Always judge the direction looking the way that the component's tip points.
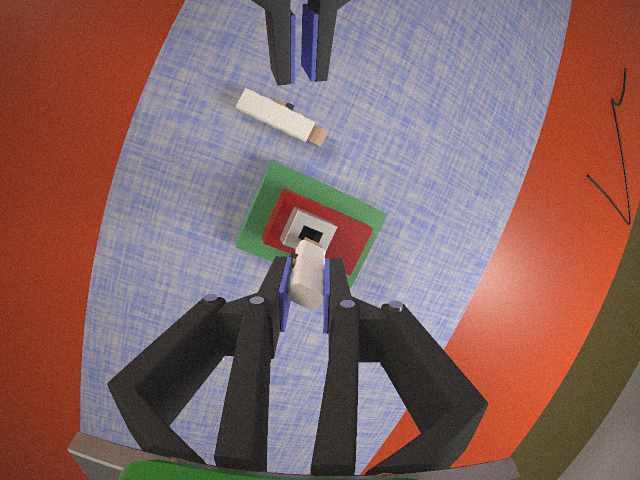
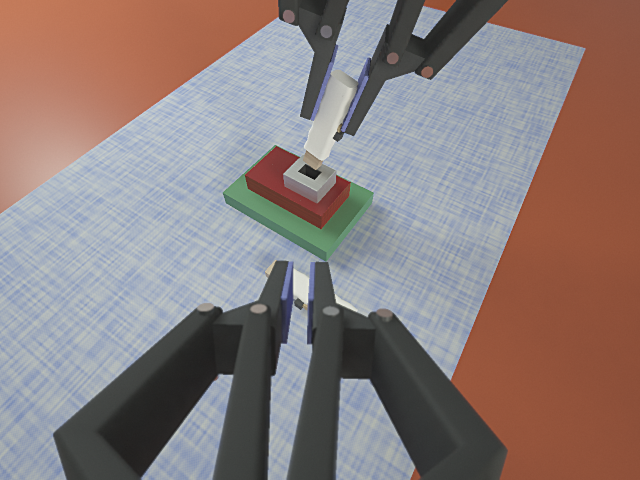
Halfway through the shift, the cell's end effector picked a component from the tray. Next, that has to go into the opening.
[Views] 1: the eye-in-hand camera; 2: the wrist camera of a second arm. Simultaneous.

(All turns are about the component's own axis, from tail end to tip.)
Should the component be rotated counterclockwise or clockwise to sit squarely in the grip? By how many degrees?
counterclockwise, 26°
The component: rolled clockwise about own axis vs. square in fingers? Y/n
yes
